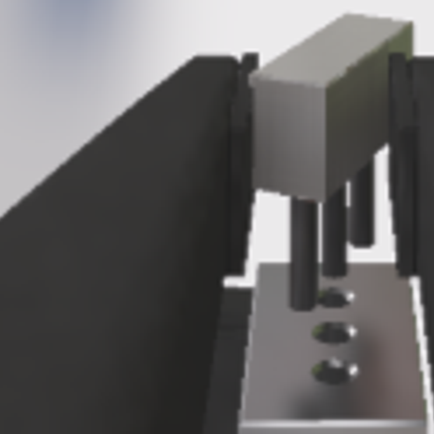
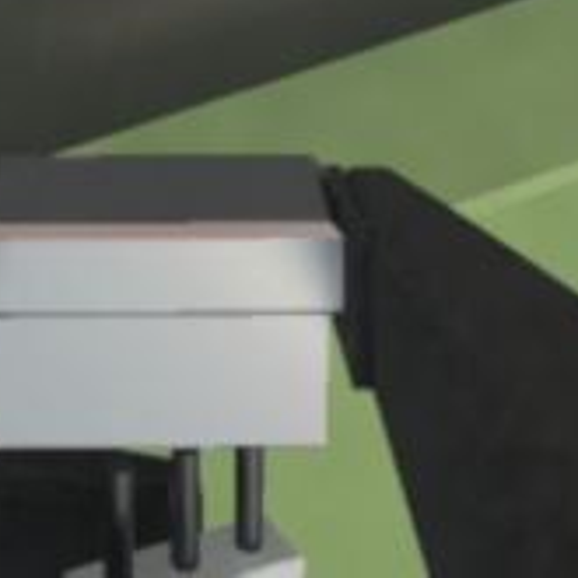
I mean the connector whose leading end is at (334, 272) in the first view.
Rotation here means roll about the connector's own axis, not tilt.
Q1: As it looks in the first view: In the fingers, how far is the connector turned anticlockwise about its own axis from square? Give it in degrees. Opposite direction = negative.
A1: -25
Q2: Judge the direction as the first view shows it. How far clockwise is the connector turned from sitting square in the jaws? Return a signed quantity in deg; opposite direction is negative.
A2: +25
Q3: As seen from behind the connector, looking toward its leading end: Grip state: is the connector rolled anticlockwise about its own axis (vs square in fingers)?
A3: No
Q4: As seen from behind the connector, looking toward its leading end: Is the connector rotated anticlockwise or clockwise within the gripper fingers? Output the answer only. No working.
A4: Clockwise
